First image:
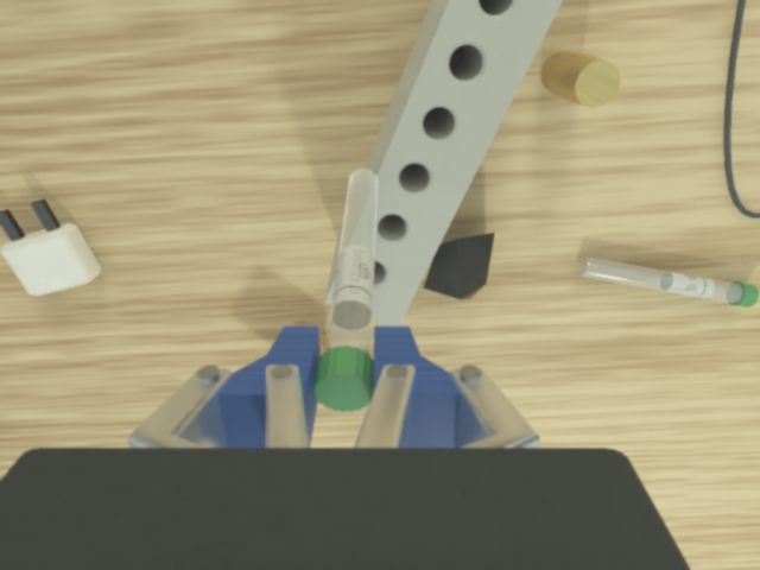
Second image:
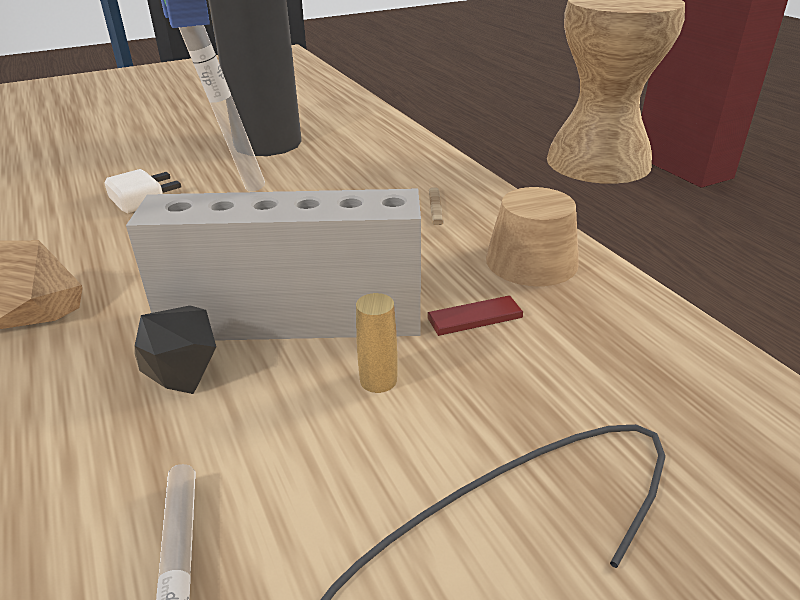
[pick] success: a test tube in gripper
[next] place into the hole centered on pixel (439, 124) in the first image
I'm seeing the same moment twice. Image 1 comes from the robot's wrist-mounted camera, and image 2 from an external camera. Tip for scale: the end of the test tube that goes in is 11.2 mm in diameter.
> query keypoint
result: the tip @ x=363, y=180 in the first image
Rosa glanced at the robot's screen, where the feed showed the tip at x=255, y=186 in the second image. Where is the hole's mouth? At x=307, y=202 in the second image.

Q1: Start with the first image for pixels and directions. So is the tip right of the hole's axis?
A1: no

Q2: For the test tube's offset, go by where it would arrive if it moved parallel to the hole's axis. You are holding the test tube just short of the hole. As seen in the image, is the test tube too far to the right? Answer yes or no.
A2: No

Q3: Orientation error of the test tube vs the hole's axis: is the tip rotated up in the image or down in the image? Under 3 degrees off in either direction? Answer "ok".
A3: up

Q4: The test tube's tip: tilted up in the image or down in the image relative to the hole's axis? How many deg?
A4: up, 12 degrees

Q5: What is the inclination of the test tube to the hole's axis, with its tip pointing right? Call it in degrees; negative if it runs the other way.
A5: 1

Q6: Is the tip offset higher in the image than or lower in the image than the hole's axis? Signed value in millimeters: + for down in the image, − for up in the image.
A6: 20.8

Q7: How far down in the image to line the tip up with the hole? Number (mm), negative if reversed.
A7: -20.8
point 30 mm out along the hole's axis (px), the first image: x=448, y=141
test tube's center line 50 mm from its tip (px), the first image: x=356, y=257
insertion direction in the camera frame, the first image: [0.00, -0.47, 0.88]
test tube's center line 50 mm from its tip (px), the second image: x=220, y=99
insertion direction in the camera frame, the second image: [0.02, 0.82, 0.57]
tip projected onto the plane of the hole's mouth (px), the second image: x=256, y=188
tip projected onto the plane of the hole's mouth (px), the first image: x=363, y=179

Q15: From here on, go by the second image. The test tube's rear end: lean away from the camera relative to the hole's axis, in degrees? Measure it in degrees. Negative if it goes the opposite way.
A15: -1

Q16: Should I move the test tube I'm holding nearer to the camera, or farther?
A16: I should move it nearer.

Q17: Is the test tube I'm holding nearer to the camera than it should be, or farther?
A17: It's farther than it should be.
